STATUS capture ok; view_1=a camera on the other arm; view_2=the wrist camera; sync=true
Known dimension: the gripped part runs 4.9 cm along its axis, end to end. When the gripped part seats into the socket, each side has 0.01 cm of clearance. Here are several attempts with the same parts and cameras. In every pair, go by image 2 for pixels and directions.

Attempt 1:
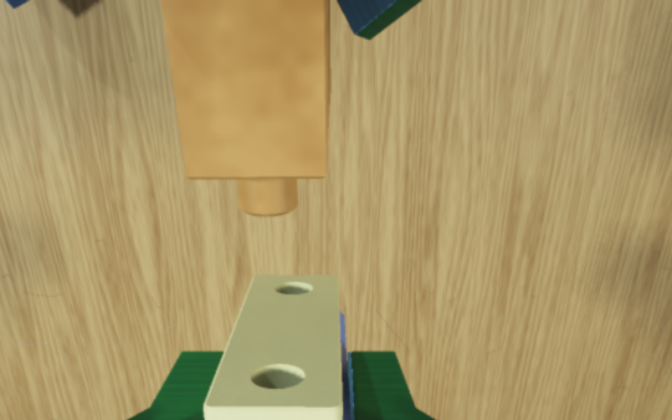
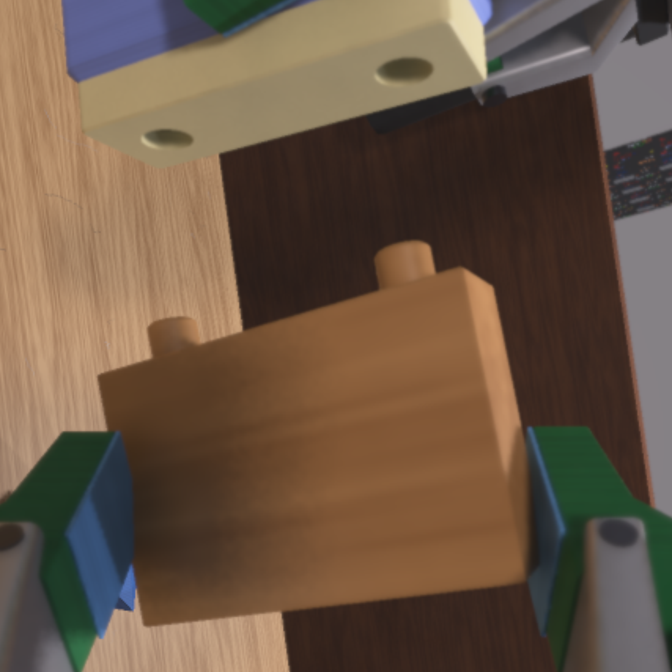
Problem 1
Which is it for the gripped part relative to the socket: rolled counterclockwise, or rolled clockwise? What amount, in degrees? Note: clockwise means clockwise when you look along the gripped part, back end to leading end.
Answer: 0 deg

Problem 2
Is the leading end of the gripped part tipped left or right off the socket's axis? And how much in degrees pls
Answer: 6 deg left

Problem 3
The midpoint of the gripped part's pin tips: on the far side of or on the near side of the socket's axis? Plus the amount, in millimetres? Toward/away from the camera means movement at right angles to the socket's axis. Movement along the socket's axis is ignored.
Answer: 1.5 mm to the far side
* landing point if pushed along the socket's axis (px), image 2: (264, 113)
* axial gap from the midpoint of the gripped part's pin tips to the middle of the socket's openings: 27.5 mm

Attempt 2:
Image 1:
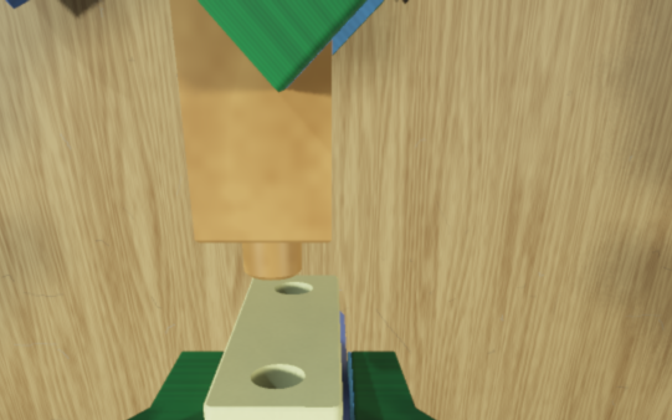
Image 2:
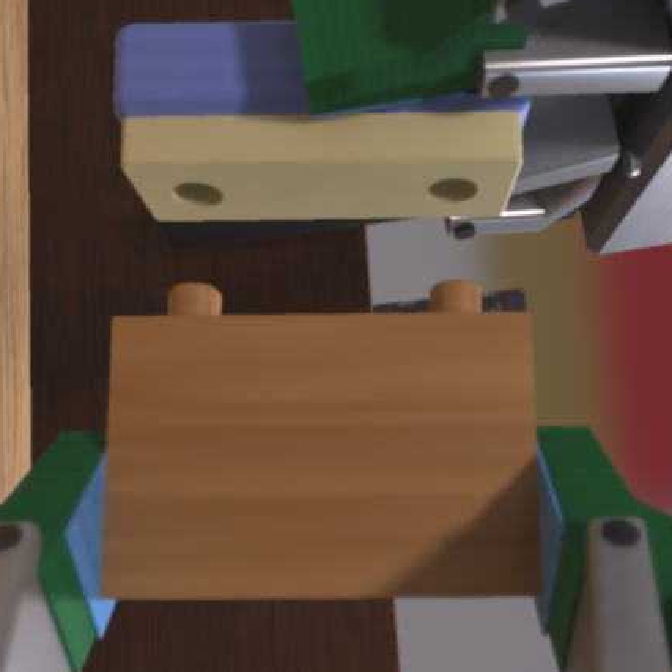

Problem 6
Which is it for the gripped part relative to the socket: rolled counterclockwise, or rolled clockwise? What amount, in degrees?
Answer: 0 deg

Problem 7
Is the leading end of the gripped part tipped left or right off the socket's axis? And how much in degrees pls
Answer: 0 deg

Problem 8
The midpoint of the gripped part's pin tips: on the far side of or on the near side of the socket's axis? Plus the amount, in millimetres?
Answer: 0.0 mm
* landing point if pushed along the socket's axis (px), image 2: (324, 193)
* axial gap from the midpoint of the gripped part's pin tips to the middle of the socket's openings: 16.5 mm
